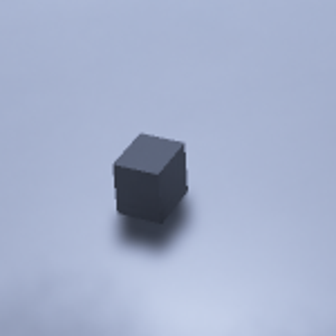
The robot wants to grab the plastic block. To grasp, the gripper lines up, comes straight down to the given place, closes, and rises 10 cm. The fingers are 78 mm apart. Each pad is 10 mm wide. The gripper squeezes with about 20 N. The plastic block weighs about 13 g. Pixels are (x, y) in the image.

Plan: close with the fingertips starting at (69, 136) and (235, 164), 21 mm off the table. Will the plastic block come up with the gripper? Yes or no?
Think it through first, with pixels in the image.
Way in: clear.
The fingers overlap it by 4 mm from their tips.
Width at the pads: 21 mm
Once gripped, the pads press on it head-on.
Weight: about 13 g
Center of mass: (150, 178), 10 mm horizontally from the middle of where it's gripped
The pads can hold that.
Answer: Yes
